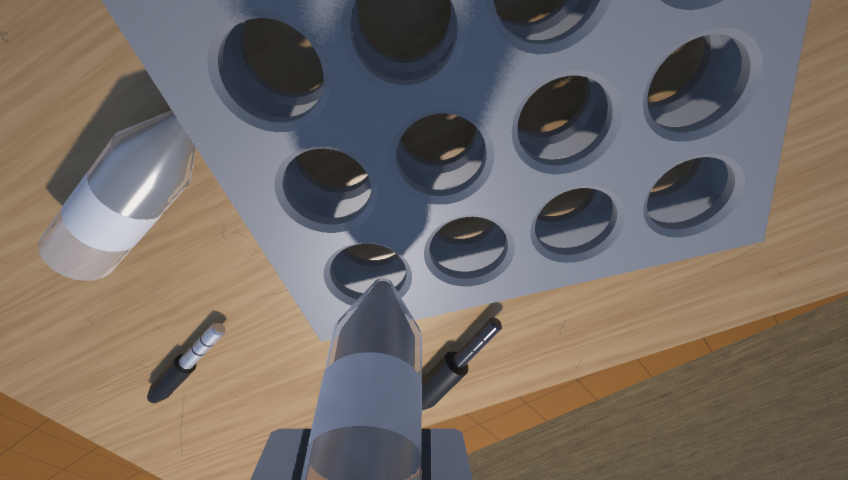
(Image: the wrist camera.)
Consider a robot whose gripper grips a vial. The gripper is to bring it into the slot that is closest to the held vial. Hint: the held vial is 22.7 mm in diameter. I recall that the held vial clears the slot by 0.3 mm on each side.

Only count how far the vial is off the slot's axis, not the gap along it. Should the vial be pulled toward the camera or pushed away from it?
pushed
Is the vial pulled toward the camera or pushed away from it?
pulled
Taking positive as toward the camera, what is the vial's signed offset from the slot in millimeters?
+2.2 mm
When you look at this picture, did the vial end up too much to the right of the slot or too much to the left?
right
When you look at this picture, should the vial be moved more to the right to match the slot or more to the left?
left
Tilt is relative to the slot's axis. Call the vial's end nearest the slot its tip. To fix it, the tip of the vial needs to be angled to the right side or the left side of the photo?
It needs to be angled to the left side.
